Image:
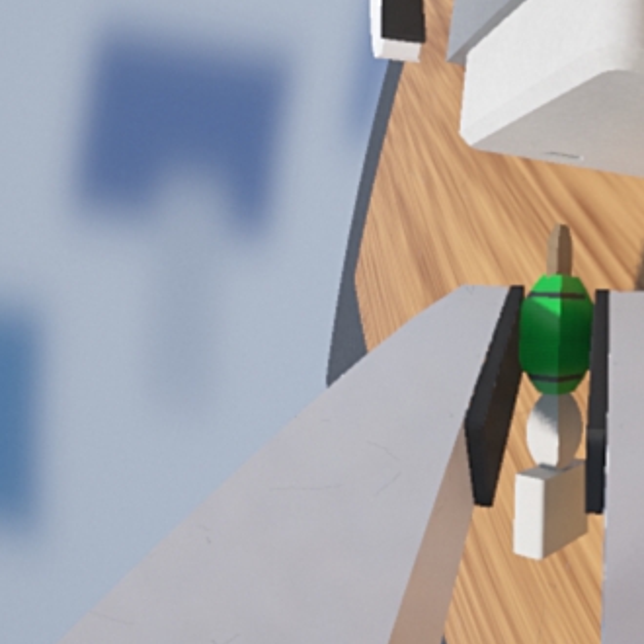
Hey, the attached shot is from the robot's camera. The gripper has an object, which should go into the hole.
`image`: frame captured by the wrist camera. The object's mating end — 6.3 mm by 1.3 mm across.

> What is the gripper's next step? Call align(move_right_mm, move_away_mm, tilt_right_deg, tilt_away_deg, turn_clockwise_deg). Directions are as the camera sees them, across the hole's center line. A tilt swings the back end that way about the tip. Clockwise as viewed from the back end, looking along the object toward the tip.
align(-0.4, -4.1, 0, 0, -30)
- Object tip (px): (562, 224)
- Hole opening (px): (563, 155)
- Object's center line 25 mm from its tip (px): (556, 388)
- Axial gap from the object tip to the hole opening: 10 mm
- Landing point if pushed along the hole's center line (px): (565, 162)
